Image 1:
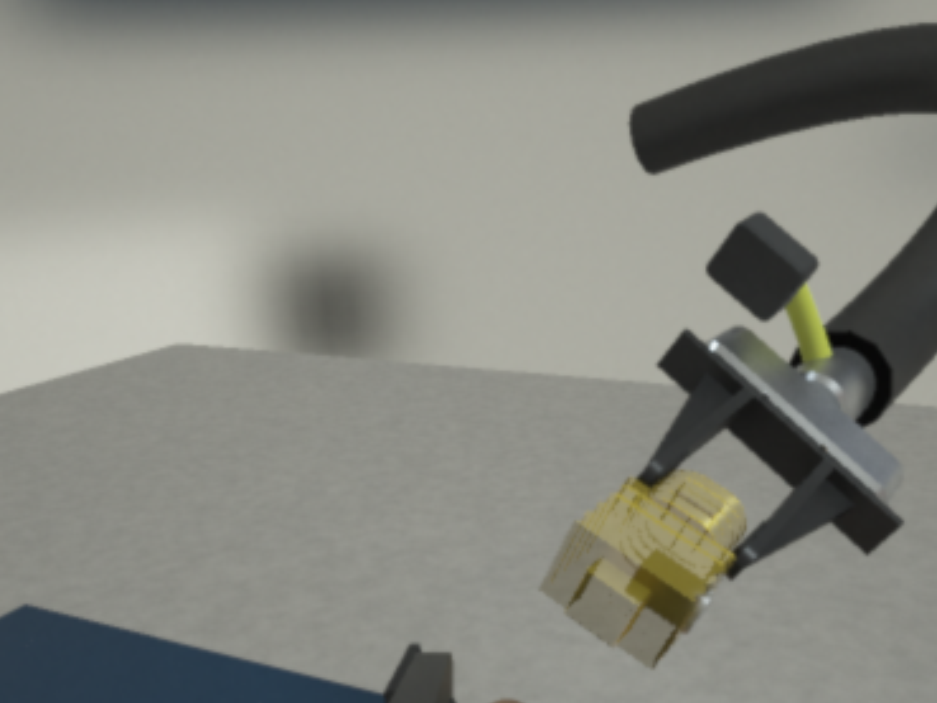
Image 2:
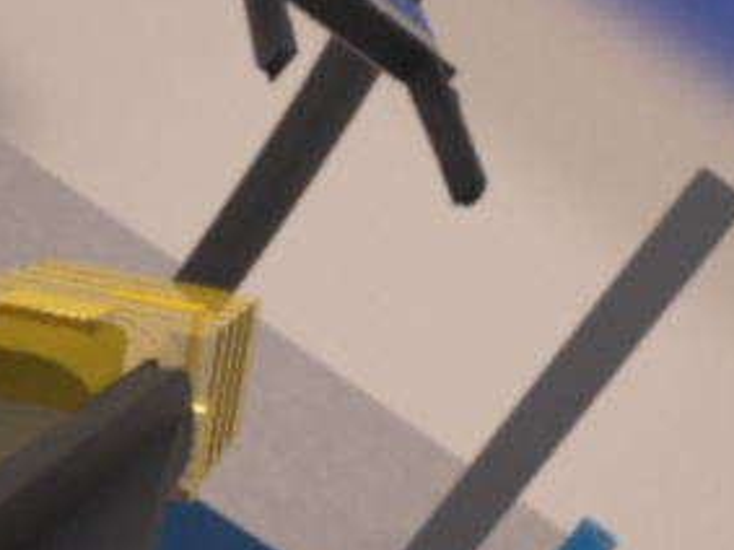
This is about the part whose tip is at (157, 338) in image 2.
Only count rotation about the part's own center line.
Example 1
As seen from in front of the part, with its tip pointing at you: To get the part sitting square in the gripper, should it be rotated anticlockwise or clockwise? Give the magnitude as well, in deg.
clockwise, 11 degrees
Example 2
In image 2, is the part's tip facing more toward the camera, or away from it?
away
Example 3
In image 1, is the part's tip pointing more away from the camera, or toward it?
toward
